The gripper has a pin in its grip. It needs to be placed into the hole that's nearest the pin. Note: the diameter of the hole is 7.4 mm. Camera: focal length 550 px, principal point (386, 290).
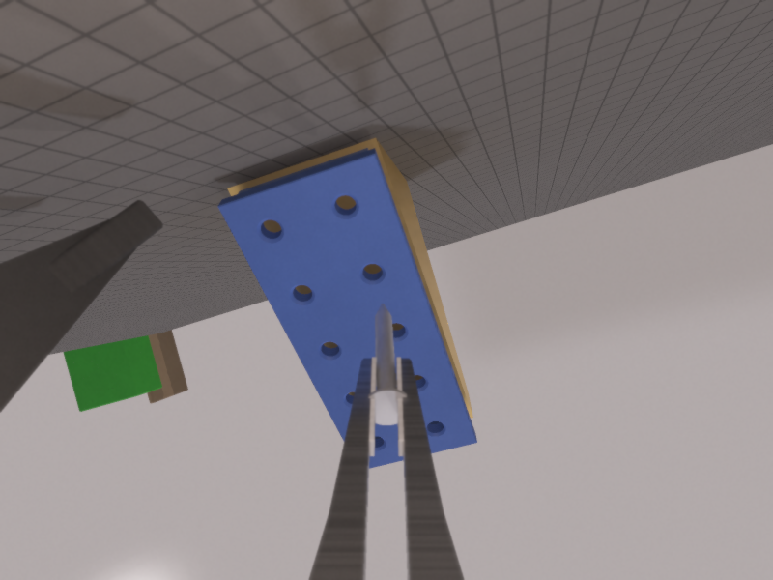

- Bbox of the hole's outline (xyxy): [362, 265, 382, 282]
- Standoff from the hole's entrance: 26 mm
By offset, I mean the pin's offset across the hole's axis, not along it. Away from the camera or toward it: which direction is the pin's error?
Toward the camera.
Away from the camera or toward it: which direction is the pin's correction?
Away from the camera.
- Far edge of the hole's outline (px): (372, 282)
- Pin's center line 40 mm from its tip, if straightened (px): (383, 386)
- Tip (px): (382, 304)
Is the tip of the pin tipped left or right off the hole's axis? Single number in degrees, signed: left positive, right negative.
1
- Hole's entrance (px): (372, 273)
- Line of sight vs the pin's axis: 33°
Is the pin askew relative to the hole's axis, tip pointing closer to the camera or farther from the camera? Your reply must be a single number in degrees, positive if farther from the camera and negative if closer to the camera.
0
